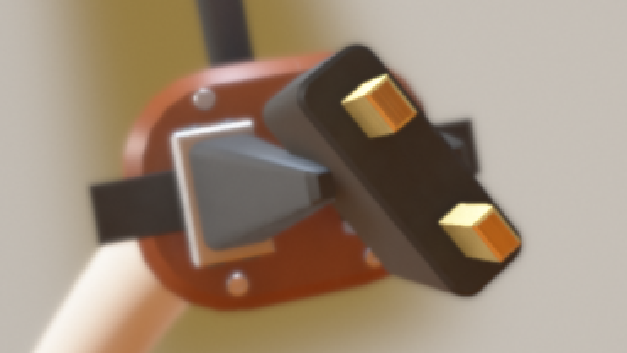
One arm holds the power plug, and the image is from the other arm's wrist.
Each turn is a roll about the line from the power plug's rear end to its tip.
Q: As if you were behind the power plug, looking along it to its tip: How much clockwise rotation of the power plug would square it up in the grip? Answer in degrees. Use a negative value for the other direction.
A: -30
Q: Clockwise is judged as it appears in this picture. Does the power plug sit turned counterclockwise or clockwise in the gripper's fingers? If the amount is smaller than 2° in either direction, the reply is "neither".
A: counterclockwise
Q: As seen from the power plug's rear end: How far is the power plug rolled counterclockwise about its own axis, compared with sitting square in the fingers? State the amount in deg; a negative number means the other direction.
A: -30
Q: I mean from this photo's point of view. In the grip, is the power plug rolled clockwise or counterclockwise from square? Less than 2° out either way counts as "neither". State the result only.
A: counterclockwise
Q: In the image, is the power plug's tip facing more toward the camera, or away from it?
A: toward
